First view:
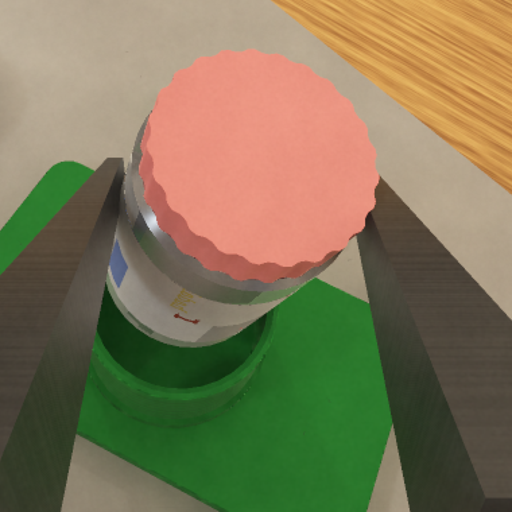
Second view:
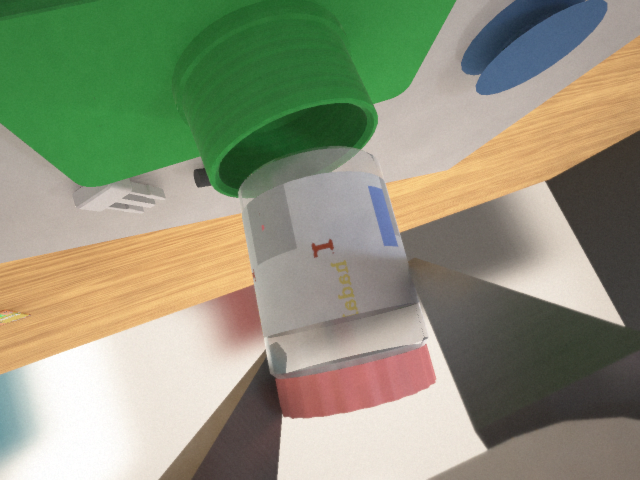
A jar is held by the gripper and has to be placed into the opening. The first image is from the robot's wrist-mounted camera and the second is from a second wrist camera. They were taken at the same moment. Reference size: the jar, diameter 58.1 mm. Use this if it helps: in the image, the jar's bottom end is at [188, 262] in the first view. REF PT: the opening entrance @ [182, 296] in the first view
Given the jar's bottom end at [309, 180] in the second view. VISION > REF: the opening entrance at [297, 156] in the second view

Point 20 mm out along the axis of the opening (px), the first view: [186, 274]
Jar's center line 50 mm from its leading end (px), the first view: [228, 206]
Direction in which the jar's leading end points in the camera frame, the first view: [-0.28, 0.43, 0.86]
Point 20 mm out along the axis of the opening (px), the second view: [316, 203]
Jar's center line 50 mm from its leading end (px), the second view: [337, 301]
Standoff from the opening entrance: 7.4 mm
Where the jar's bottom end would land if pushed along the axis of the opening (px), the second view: [302, 165]
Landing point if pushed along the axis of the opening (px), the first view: [186, 270]

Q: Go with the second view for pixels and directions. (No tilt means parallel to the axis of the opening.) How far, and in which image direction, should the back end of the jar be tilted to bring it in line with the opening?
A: 9° to the right

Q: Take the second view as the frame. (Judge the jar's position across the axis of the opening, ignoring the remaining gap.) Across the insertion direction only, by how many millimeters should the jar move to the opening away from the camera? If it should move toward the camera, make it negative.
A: -9.8 mm

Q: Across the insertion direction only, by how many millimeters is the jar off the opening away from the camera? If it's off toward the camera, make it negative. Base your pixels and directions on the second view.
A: +9.8 mm

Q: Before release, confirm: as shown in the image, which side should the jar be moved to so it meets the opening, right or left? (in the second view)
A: Left

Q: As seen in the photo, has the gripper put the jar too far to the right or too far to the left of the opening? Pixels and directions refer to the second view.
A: It has put it too far to the right.

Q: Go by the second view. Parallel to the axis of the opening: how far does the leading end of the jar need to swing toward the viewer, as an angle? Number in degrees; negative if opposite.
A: 4

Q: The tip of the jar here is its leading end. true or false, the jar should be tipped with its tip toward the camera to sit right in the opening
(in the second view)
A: true

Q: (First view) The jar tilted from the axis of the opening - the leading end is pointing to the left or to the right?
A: Left

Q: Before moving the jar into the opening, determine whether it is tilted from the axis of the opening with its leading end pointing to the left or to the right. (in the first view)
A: Left
